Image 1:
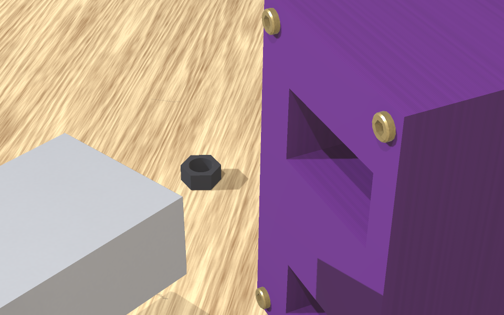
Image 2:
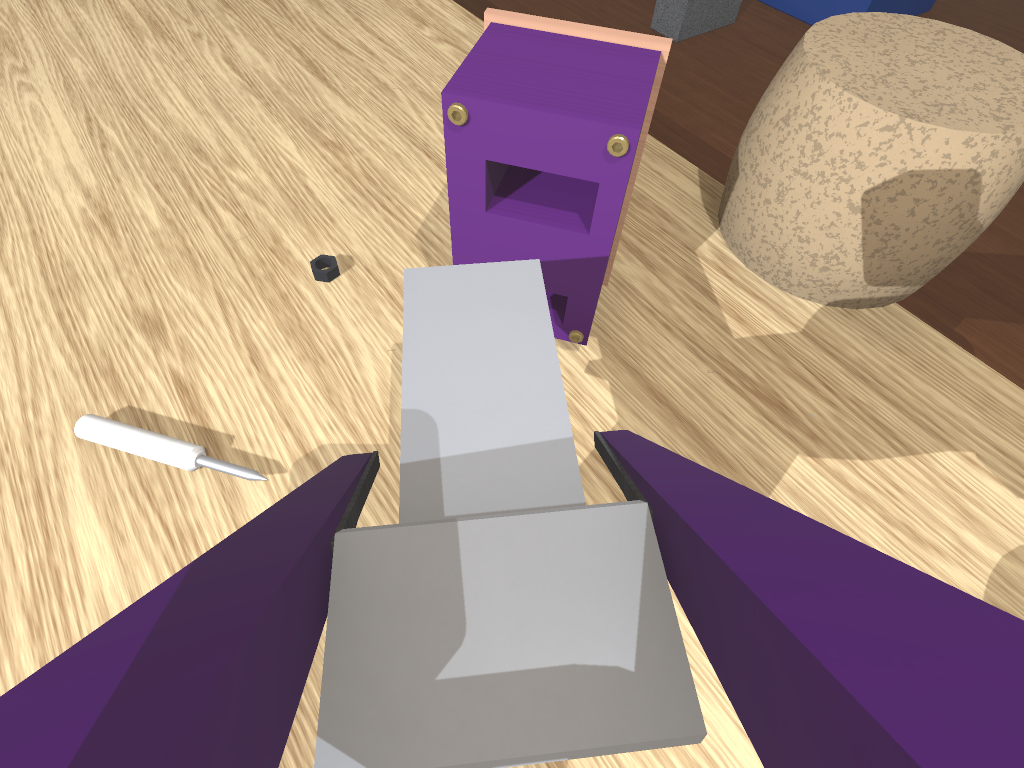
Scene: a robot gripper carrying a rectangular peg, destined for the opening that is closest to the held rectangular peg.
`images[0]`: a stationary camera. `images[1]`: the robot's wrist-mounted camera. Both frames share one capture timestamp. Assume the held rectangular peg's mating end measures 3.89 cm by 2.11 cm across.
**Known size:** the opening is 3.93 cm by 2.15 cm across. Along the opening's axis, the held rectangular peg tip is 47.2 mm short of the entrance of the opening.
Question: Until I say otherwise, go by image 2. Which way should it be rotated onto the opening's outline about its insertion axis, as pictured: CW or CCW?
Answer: CW

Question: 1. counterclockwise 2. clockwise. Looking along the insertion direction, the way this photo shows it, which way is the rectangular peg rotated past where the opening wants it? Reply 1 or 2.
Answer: 1

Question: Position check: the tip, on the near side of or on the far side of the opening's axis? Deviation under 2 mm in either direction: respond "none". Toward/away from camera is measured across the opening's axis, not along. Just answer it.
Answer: far side

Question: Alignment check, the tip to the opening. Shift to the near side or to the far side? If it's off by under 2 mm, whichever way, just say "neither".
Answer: near side

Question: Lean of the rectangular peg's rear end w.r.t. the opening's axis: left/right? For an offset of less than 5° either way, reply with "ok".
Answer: right

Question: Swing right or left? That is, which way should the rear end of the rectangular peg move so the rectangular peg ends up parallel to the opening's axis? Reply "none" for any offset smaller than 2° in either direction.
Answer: left
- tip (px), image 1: [128, 199]
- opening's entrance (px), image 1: [326, 165]
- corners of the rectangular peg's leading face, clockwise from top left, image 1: [72, 136], [182, 196], [186, 264], [80, 202]
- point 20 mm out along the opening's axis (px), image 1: [251, 187]
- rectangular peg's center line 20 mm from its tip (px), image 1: [59, 239]
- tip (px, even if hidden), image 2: [474, 287]
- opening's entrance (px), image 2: [539, 198]
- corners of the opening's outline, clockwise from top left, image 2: [485, 159], [599, 183], [589, 235], [485, 212]
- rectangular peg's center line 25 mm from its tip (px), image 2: [479, 351]
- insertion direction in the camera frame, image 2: [0.27, -0.79, 0.55]
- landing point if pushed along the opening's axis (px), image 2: [515, 195]
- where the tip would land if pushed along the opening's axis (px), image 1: [308, 149]
